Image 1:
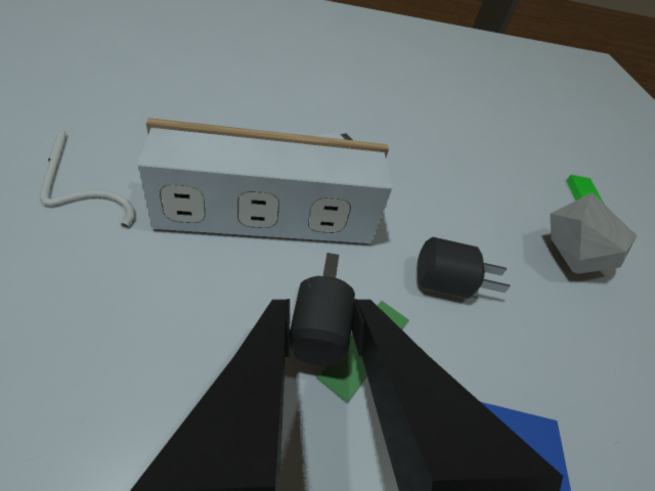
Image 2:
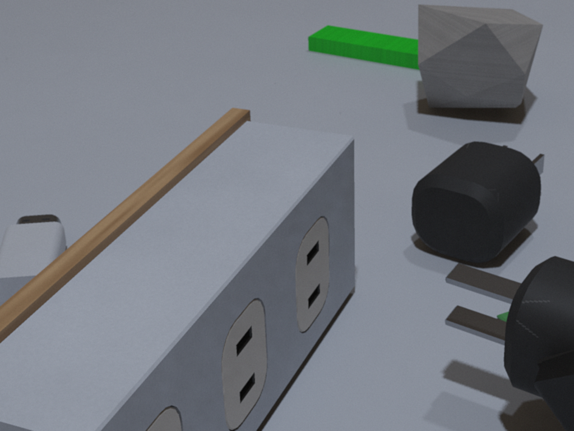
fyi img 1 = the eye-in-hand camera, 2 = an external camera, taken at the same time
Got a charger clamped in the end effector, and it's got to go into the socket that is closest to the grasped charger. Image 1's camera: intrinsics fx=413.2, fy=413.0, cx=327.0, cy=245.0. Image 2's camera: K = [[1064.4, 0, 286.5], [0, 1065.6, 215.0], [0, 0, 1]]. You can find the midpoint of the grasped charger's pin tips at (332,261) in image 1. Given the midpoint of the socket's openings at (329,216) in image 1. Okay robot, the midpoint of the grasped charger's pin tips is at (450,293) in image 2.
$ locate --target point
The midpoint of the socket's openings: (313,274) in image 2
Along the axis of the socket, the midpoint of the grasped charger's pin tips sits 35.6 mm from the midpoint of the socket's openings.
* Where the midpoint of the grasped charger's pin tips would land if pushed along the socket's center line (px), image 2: (311,267)
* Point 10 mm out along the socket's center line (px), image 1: (330,229)
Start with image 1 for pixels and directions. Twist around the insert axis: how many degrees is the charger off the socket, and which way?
6.0°, counterclockwise
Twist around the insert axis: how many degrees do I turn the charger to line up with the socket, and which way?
6.0°, clockwise
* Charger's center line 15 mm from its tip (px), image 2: (509,313)
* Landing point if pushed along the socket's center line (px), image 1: (327,212)
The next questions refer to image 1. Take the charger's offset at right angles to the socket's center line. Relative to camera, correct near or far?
Far
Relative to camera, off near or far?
Near
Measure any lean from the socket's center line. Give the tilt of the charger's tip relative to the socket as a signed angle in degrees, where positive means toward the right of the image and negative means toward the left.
+11.1°
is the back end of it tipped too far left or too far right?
left
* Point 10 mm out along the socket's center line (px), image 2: (350,281)
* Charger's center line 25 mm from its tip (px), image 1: (325,302)
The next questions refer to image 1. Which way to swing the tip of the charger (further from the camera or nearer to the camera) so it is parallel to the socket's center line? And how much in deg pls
Nearer, 1.1 degrees
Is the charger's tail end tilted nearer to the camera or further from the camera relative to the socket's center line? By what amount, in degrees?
Nearer, 1.1 degrees
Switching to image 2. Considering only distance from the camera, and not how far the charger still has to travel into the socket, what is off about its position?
It is too close to the camera
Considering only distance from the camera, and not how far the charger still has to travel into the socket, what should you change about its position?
Move it farther from the camera
